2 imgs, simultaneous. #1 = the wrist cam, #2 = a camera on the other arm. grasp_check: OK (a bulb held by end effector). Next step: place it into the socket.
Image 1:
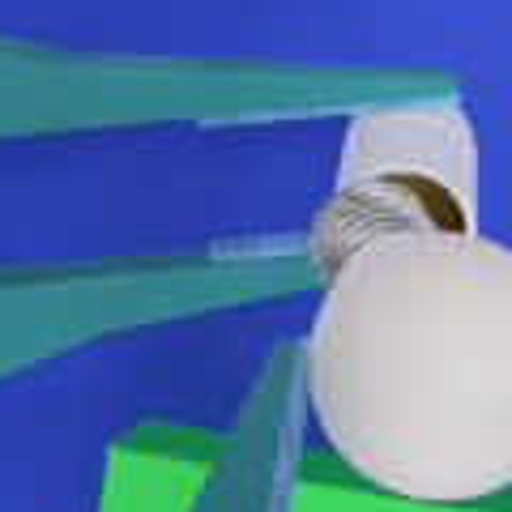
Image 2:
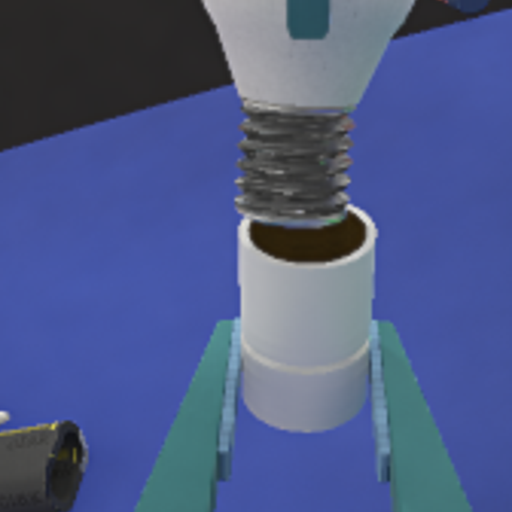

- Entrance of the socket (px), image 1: (402, 231)
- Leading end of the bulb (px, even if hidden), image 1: (366, 233)
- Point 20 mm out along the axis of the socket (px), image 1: (397, 294)
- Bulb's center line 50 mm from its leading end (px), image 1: (476, 426)
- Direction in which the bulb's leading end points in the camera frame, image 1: [-0.32, -0.42, 0.85]
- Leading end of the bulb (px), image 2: (290, 213)
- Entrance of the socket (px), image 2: (307, 230)
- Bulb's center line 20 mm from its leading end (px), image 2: (300, 76)
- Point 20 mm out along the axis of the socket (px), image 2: (310, 111)
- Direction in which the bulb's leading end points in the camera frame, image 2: [-0.07, 0.97, 0.24]
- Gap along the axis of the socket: 5.8 mm
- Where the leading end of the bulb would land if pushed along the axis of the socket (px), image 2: (290, 247)
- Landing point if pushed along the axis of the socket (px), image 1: (368, 216)

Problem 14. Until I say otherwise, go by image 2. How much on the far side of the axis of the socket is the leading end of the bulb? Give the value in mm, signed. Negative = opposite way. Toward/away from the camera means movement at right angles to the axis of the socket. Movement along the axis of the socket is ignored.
-4.6

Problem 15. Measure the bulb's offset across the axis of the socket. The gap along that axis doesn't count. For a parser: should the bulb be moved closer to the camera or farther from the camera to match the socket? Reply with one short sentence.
It should be moved farther from the camera.

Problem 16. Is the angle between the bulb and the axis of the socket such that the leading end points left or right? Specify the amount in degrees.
Left, 3°

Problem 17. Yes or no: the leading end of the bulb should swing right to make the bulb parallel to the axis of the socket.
Yes

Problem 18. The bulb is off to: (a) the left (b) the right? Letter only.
a

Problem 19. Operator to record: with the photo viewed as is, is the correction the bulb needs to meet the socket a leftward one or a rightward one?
Rightward

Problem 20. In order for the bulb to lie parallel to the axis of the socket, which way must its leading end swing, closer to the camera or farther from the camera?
Farther

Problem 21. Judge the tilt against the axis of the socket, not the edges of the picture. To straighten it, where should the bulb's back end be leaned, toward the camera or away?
It should be leaned toward the camera.

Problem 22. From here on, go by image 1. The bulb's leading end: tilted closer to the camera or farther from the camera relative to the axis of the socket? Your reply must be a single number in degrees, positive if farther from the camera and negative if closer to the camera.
0
